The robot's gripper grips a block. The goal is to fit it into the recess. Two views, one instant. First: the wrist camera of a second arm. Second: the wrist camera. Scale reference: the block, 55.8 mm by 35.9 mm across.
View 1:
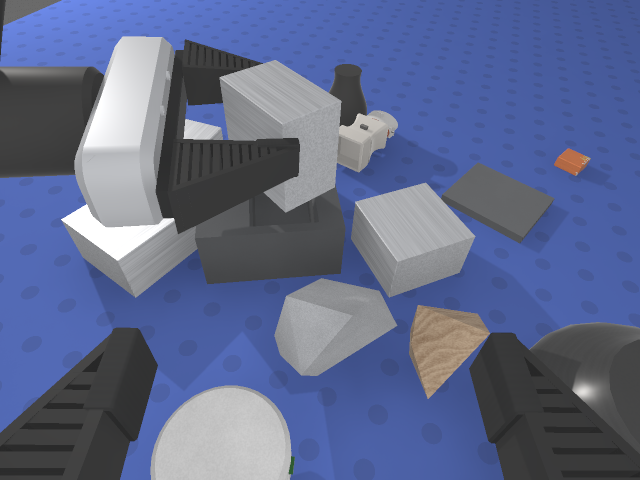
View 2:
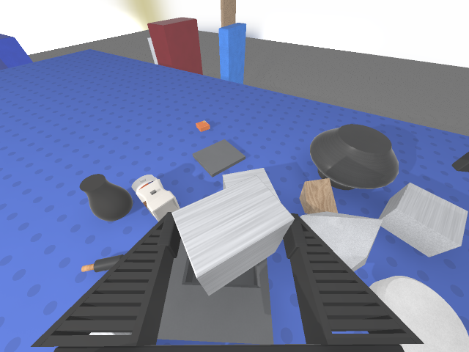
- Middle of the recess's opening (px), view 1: (281, 190)
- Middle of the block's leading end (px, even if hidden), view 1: (282, 175)
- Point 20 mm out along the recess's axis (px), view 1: (280, 165)
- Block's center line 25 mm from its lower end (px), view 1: (280, 140)
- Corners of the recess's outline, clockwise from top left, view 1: (251, 165), (305, 162), (315, 220), (252, 224)
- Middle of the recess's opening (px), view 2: (223, 257)
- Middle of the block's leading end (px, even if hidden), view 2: (232, 250)
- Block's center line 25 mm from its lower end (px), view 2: (232, 237)
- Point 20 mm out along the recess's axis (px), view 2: (222, 249)
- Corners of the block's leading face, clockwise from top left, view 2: (190, 248), (249, 216), (273, 252), (209, 294)
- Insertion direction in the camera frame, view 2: [-0.02, 0.66, 0.75]
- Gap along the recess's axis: 18 mm
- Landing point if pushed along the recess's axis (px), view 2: (231, 257)
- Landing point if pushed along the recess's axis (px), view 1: (283, 198)
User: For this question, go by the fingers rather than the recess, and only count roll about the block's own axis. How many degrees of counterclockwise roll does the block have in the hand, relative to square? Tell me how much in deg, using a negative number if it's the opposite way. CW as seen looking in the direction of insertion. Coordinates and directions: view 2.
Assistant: 29.9
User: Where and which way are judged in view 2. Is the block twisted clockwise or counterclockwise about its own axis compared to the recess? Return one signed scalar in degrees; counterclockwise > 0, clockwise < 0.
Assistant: 32.2
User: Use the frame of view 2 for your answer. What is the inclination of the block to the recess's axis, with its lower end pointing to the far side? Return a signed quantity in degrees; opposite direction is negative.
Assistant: 0.0
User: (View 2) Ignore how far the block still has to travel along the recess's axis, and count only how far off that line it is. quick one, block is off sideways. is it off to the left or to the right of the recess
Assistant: to the right
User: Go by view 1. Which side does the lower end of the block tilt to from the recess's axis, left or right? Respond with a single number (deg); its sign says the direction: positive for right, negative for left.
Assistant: 0.0
